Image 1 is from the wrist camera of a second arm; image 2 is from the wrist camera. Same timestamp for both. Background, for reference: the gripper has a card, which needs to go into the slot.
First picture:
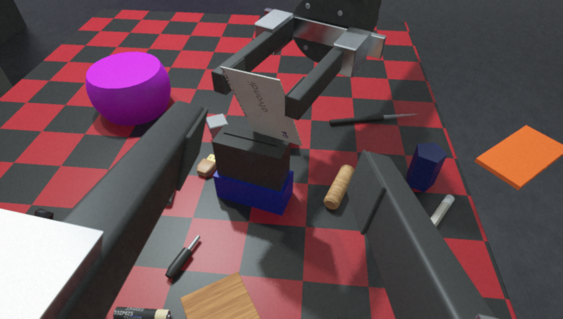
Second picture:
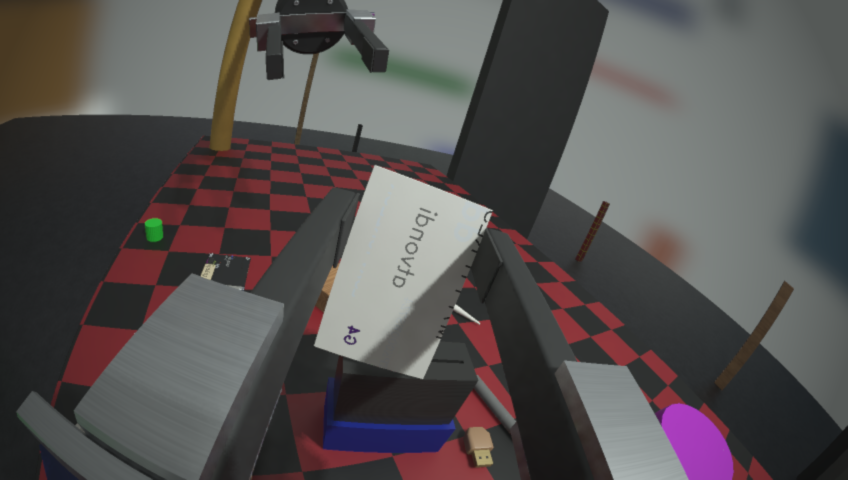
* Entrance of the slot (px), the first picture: (249, 139)
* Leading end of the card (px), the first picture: (276, 138)
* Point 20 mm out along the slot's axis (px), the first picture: (248, 123)
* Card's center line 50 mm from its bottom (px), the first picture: (262, 104)
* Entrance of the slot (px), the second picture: (414, 359)
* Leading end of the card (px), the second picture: (369, 363)
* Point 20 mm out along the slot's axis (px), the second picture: (426, 332)
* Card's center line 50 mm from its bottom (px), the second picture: (405, 267)
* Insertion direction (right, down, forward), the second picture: [-0.28, 0.87, 0.42]
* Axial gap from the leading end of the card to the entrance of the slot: 2.7 mm
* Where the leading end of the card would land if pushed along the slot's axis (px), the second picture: (368, 367)
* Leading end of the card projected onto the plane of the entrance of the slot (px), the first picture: (276, 140)
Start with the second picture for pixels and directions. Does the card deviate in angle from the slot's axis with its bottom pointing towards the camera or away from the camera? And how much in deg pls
Towards, 19 degrees
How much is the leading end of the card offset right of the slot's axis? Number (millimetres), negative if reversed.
-20.2
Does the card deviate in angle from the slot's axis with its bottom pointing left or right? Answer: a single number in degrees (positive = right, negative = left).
-2
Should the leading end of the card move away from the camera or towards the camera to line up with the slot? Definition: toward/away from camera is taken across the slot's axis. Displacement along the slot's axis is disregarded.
Away
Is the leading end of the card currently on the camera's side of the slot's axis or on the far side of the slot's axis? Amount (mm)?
Camera's side, 16.0 mm
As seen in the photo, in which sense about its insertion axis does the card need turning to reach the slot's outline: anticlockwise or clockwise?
anticlockwise
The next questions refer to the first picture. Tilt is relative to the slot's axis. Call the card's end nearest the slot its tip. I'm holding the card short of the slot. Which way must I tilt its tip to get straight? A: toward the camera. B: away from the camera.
A
